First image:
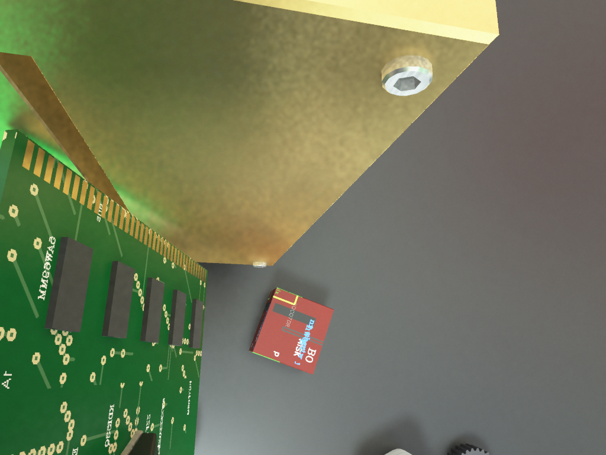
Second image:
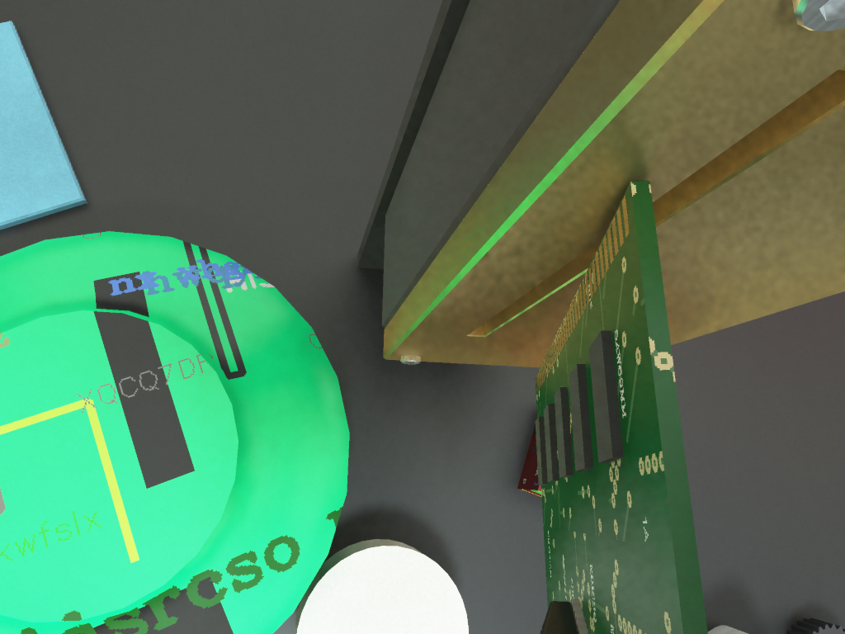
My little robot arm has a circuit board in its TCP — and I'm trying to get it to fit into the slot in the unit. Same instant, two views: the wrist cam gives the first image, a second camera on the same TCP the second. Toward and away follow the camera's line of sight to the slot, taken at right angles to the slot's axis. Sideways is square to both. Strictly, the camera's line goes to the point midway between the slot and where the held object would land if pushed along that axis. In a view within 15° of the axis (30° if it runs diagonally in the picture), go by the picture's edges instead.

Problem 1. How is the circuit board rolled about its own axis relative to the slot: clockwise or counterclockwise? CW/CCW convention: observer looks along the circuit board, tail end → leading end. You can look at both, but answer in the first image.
Counterclockwise
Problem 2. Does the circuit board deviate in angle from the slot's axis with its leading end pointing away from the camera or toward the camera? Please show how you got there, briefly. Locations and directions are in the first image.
Leading end at (149, 229)
30 mm back along its center line: (130, 385)
If it were straight, that would be at (132, 384)
The difference has a component of 1.3 px toward the camera
At about 0.62 px/mm, that's 1.3 / 0.62 = 2.1 mm
Its tail end leans asin(2.1 / 30) = 4° that way, so its leading end points away from the camera
Answer: Away
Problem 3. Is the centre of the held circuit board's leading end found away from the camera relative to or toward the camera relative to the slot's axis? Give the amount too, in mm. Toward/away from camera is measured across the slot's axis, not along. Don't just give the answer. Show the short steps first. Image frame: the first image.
The first image: leading end at (149, 229), slot at (108, 195)
The second image: leading end at (568, 319), slot at (571, 271)
Let g be the gap along the axis, d the offset away from the first image's camera, and s the offset to the right in the first image
s ≈ 7.8 mm
In the first image it looks 5.8 mm out along the axis: 0.96 g + 0.28 d - 0.01 s = 5.8
In the second image it looks -0.8 mm across the axis (right is positive): -0.6 d + 0.8 s = -0.8
Solving: g = 2.7 mm, d = 11.7 mm
Answer: Away, 11.7 mm
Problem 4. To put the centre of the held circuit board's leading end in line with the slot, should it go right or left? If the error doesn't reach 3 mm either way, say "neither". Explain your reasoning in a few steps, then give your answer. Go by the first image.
Leading end at (149, 229), slot at (108, 195)
Gap along the axis ≈ 2.8 mm
Pushed straight in, it lands at (150, 216)
Its miss has a component of 44.1 px right
Scale that way ≈ 5.65 px/mm
Offset = 44.1 / 5.65 = 7.8 mm
Answer: Left
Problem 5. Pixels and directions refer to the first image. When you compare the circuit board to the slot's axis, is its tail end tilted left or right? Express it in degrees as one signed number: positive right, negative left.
-1
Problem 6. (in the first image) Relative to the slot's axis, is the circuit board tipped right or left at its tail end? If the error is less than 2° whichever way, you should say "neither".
neither
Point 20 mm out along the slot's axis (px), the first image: (93, 311)
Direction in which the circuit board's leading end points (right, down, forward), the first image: [0.00, -0.95, 0.31]
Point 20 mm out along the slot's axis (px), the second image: (579, 433)
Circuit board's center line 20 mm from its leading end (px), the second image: (578, 459)
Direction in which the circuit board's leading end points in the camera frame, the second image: [0.00, -0.95, 0.31]
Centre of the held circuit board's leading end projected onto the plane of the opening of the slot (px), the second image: (567, 301)
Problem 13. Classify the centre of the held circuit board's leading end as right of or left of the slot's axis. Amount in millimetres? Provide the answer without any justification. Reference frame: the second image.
Left, 0.7 mm
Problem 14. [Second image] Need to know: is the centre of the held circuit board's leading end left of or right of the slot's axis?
Left
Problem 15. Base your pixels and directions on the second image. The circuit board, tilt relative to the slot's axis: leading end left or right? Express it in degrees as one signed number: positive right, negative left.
-2
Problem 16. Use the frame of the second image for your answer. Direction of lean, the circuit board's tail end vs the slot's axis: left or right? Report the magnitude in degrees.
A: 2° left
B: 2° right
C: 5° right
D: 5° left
B
